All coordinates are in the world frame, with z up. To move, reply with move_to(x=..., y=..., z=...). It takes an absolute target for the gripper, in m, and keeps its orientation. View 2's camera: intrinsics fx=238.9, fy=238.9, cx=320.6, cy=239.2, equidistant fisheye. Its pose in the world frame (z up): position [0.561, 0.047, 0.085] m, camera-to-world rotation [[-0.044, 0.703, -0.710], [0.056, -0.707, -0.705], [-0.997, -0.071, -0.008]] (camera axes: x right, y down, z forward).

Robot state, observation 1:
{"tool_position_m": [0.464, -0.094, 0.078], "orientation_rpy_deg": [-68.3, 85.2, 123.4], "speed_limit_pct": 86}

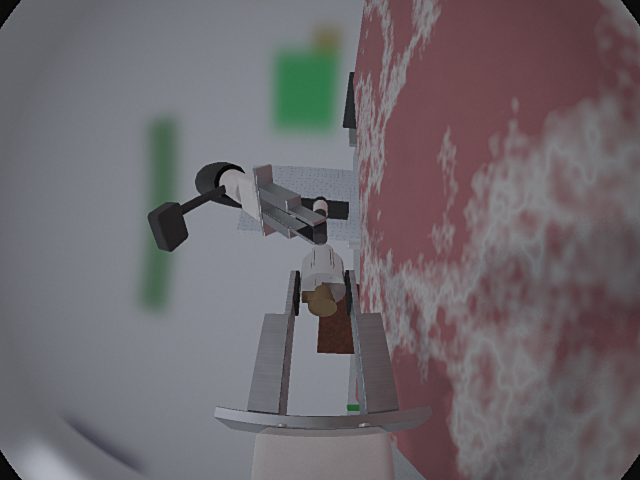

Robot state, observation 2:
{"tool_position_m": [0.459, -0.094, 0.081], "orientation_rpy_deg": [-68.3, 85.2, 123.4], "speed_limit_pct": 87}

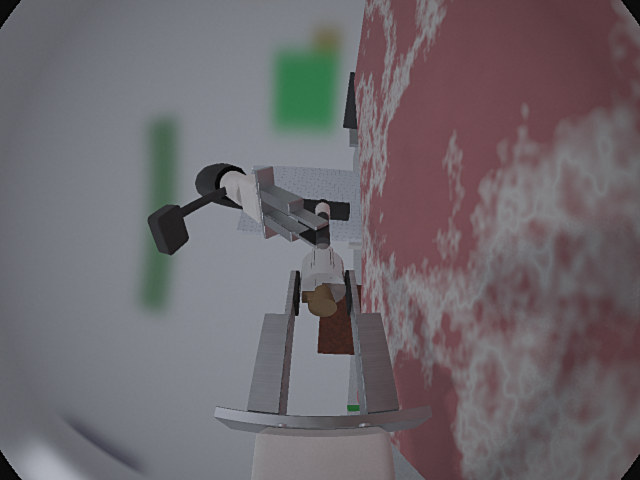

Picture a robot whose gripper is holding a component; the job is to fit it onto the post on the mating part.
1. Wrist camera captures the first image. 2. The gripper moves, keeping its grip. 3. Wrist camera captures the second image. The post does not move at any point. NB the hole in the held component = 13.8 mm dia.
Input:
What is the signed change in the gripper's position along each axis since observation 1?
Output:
[-0.005, 0.000, 0.003]
